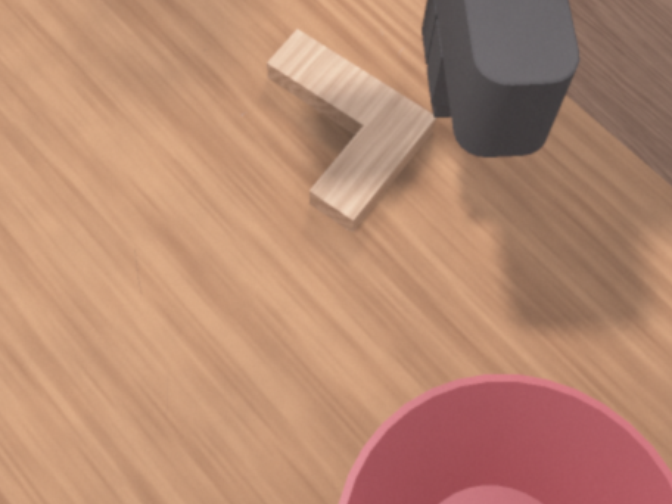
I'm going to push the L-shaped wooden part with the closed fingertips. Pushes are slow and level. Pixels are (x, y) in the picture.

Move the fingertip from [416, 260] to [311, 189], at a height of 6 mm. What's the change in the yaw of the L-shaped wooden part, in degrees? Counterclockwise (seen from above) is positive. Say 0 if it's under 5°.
-33
